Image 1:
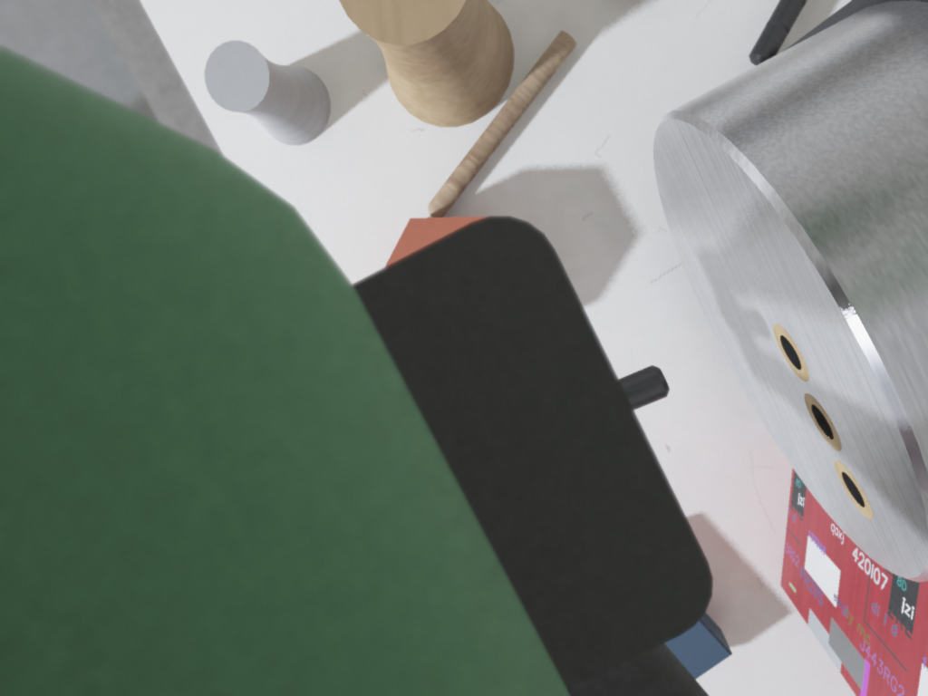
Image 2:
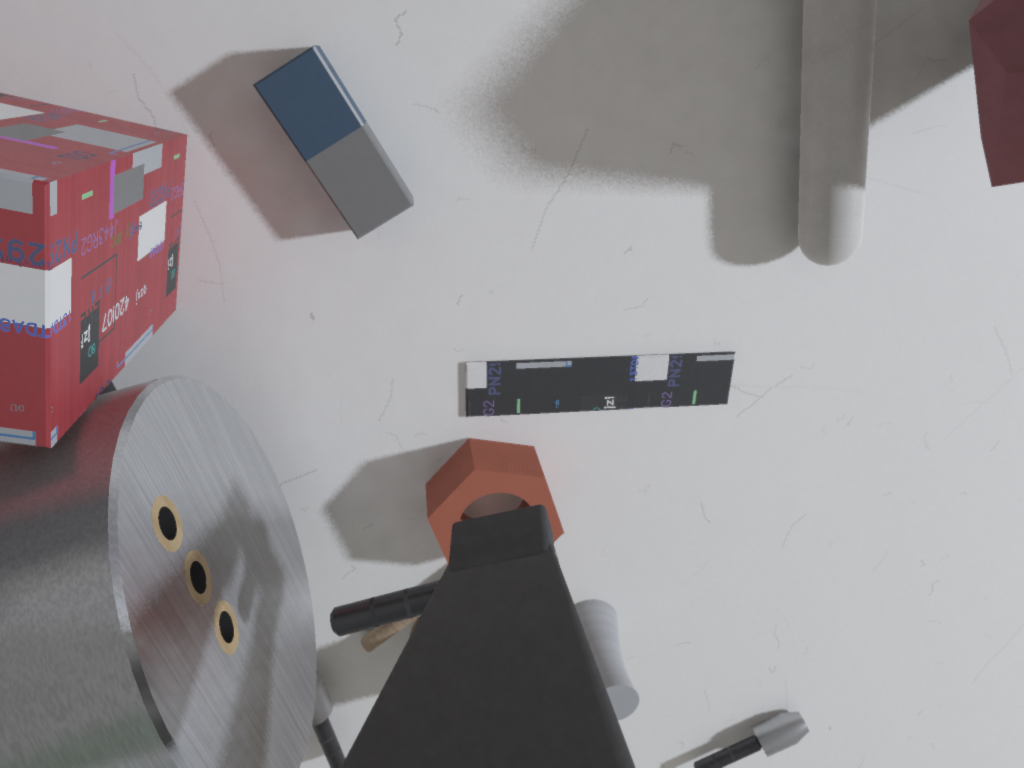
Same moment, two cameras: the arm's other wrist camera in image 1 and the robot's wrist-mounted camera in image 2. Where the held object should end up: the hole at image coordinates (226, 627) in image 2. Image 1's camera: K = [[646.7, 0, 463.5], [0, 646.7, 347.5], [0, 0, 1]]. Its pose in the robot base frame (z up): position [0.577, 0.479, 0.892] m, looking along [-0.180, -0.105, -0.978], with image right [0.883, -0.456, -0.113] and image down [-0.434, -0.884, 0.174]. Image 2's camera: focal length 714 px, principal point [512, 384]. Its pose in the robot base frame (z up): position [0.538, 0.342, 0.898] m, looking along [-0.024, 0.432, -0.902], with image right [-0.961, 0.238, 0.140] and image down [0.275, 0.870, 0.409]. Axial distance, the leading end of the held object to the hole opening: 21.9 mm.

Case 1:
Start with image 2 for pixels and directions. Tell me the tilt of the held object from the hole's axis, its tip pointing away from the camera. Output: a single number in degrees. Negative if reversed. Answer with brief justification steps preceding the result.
If it were straight, the held object would be seen about 73° from end-on
It's seen about 75° from end-on
Its tail end leans 75 - 73 = 2° farther from the camera, so its tip points closer to the camera
Answer: -2
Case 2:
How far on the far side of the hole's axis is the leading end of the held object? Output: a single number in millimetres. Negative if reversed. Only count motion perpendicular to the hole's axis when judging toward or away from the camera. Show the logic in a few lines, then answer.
Image 2: tip at [333, 622], hole at [226, 627]
Image 1: tip at [664, 378], hole at [790, 352]
Let g be the gap along the axis, d the offset away from image 2's camera, and s the offset downward in image 2
s ≈ 5.5 mm
In image 2 it looks 21.0 mm out along the axis: 0.92 g + 0.4 d - 0.01 s = 21.0
In image 1 it looks -4.9 mm across the axis (down is positive): -0.84 d - 0.54 s = -4.9
Solving: g = 21.9 mm, d = 2.3 mm
Answer: 2.3
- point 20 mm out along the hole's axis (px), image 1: [685, 399]
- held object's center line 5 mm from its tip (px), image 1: [638, 389]
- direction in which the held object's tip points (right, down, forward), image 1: [0.90, -0.40, -0.17]
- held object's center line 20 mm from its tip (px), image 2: [422, 599]
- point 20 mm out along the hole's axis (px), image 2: [316, 600]
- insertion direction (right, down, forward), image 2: [-0.96, 0.28, -0.02]
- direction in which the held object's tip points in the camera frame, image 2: [-0.97, 0.24, -0.04]
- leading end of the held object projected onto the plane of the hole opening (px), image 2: [235, 651]
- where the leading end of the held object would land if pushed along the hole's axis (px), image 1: [781, 325]
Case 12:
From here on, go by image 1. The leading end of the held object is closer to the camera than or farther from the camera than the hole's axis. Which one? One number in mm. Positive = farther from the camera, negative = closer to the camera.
-3.3
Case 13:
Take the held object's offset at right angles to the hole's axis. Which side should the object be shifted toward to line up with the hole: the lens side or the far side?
the far side
